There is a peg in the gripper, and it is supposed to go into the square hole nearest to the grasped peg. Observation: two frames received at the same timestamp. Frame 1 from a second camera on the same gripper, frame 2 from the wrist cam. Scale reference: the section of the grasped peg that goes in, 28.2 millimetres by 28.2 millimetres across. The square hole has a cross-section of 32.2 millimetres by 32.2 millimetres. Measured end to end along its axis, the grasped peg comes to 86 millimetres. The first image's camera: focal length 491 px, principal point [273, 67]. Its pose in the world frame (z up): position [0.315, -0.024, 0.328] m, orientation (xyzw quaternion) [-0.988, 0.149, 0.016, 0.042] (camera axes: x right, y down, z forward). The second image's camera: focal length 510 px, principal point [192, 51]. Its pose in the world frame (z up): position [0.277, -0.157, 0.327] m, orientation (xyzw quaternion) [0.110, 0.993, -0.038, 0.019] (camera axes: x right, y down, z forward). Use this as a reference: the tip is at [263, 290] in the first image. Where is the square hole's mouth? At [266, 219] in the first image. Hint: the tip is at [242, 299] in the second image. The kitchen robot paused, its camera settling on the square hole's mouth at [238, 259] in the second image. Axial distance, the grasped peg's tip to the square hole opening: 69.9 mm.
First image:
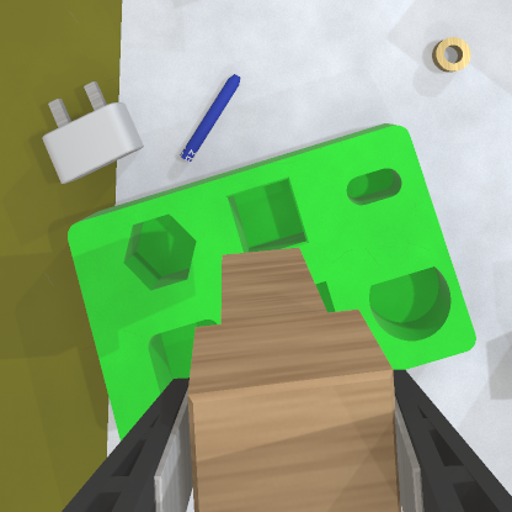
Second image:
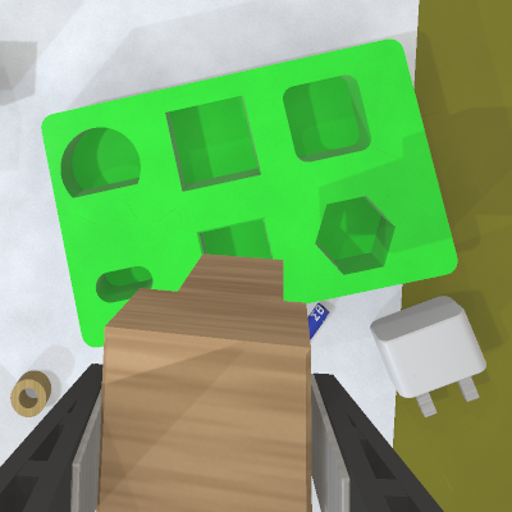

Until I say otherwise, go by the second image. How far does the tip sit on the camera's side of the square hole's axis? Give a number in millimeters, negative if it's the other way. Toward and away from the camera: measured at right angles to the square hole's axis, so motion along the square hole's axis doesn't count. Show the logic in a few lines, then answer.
The second image: tip at [242, 299], square hole at [238, 259]
The first image: tip at [263, 290], square hole at [266, 219]
Let g be the gap along the axis, d the offset away from the second image's camera, and s the offset to the right in the second image
s ≈ -0.8 mm
In the second image it looks 12.7 mm out along the axis: 0.31 g + 0.95 d = 12.7
In the first image it looks 24.0 mm out along the axis: 0.23 g - 0.88 d + 0.43 s = 24.0
Solving: g = 69.8 mm, d = -9.4 mm
Answer: 9.4
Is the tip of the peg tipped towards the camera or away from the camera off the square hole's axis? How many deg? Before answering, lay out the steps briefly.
Tip at [242, 299]
50 mm back along its center line: [224, 364]
If it were straight, that would be at [252, 382]
The difference has a component of 19.2 px towards the camera
At about 4.19 px/mm, that's 19.2 / 4.19 = 4.6 mm
Its rear end leans asin(4.6 / 50) = 5° that way, so its tip points away from the camera
Answer: Away, 5°
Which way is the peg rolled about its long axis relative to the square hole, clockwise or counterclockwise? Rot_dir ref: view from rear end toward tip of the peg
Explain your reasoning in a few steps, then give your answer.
Across its tip, its midline runs from [201, 295] to [283, 303]
Matched to the square hole, that would run from [202, 305] to [282, 292]
So it's rolled about 14° clockwise
Answer: Clockwise
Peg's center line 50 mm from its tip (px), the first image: [278, 373]
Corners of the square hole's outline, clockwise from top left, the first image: [227, 197], [287, 179], [306, 241], [245, 260]
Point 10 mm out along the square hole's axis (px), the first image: [265, 224]
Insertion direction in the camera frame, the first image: [0.04, 0.08, 1.00]
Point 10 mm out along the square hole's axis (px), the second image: [239, 267]
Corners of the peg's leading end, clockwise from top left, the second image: [202, 253], [283, 259], [283, 347], [200, 338]
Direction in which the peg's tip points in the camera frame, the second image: [0.18, 0.15, 0.97]
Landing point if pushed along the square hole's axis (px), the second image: [234, 239]
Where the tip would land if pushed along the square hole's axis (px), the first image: [272, 238]
